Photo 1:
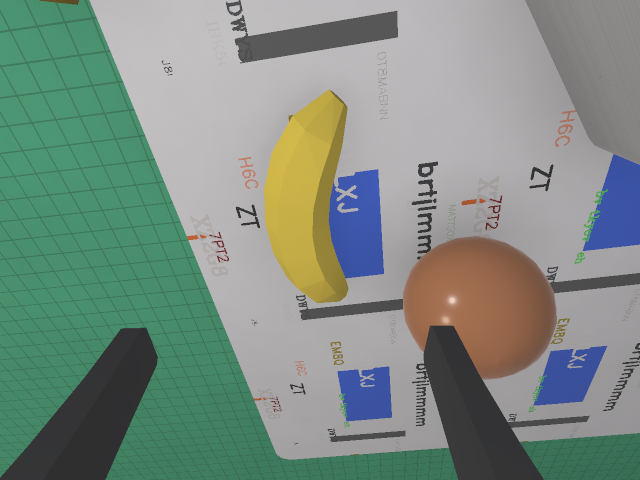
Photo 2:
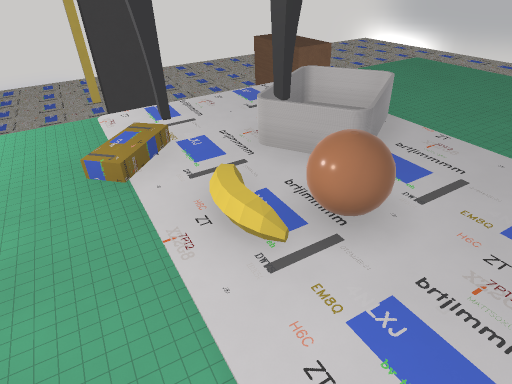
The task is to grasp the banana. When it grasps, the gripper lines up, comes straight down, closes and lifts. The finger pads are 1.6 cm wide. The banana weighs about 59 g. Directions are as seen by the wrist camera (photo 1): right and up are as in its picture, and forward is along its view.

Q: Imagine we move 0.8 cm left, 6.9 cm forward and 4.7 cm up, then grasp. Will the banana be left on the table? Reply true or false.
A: false

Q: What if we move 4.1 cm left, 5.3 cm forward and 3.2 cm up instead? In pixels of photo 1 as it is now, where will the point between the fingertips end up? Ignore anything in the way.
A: (211, 239)

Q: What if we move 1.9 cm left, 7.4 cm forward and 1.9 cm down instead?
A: (266, 336)

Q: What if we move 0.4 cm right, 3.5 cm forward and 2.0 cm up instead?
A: (305, 267)

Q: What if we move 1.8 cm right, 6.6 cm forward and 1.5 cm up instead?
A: (337, 272)
